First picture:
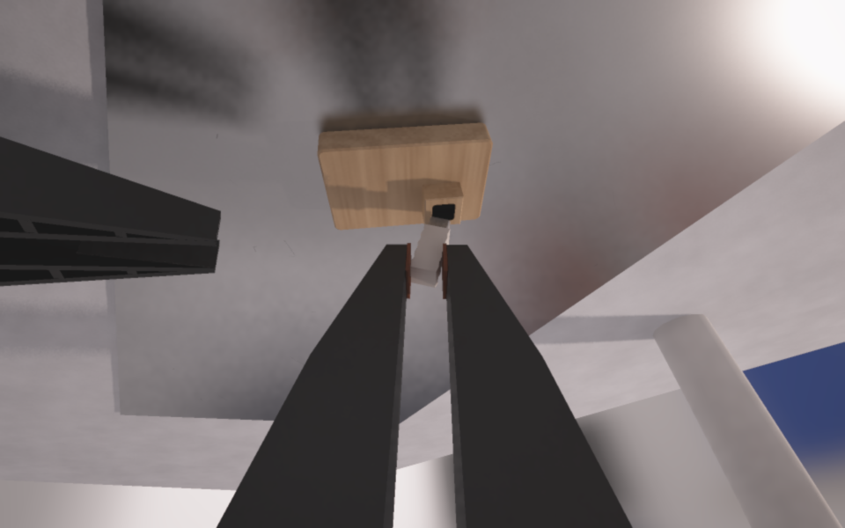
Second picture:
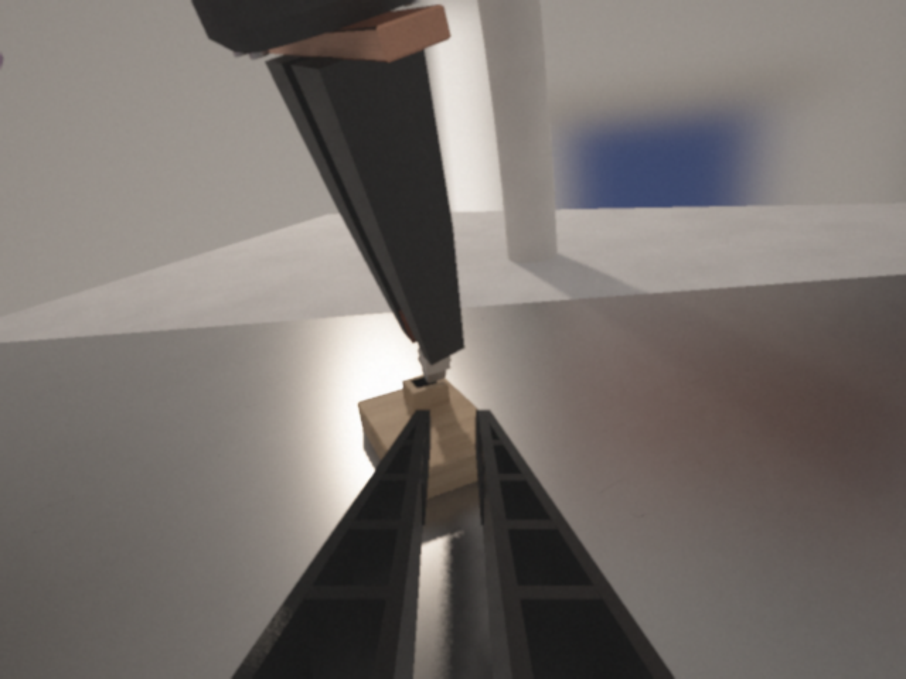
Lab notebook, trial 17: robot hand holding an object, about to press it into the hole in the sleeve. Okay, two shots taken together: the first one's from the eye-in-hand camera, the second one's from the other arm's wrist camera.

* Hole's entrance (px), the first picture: (443, 212)
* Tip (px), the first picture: (439, 225)
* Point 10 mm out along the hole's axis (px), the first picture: (447, 231)
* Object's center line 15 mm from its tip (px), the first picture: (431, 252)
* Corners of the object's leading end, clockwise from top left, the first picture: (430, 216), (450, 220), (448, 233), (430, 229)
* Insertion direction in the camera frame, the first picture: [-0.12, -0.79, 0.61]
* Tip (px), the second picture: (433, 374)
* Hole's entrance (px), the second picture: (423, 381)
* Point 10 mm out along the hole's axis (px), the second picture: (420, 359)
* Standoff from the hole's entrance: 2.7 mm
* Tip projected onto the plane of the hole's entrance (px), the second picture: (434, 380)
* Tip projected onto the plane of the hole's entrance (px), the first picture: (439, 220)

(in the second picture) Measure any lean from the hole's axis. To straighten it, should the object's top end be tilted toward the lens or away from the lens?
Away from the lens, 21 degrees.

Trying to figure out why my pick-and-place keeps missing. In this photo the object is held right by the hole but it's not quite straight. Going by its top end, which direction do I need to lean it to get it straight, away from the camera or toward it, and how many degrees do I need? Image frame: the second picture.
Away from the camera, 21°

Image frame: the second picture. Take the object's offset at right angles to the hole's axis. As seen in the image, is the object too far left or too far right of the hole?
Too far right

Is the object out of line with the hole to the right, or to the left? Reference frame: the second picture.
right

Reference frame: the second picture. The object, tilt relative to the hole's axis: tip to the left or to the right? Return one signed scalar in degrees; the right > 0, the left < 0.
-6

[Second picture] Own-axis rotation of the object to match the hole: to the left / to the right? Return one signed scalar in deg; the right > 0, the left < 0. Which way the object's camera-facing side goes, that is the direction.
0

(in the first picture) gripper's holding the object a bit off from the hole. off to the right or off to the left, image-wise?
to the left
